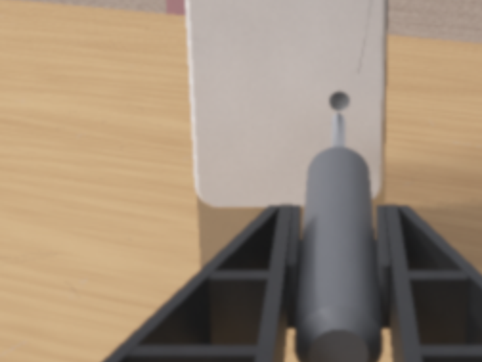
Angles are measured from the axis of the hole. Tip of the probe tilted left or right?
Right

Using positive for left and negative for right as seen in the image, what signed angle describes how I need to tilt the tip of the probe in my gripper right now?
2°

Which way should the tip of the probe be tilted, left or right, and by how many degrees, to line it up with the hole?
Left, 2 degrees

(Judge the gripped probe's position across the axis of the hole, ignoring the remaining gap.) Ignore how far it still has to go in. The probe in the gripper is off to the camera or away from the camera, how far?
Away from the camera, 1 mm.

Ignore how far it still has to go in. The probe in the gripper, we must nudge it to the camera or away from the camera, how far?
To the camera, 1 mm.

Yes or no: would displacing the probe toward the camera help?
Yes
